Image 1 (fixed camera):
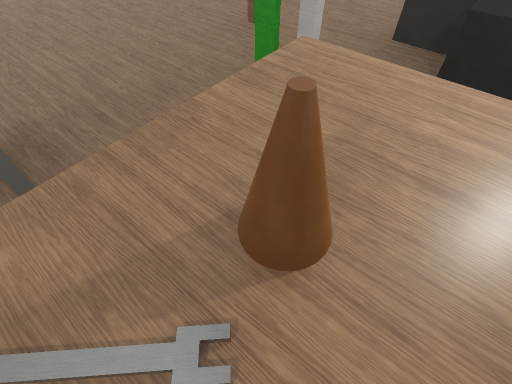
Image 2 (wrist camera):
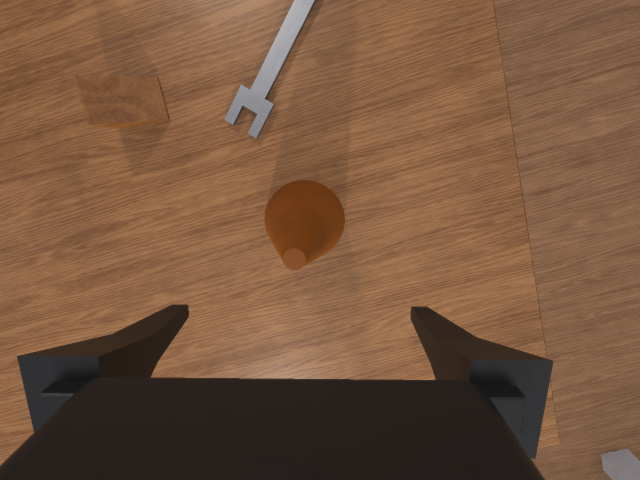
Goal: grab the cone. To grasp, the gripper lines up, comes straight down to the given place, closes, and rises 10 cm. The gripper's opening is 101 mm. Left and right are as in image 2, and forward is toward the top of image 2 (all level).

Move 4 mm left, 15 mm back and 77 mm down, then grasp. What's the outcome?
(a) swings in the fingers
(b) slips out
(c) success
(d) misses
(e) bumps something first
d

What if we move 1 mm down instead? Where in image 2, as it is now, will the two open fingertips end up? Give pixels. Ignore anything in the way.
(189, 308) and (409, 310)

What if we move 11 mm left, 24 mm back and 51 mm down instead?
(204, 310) and (369, 311)
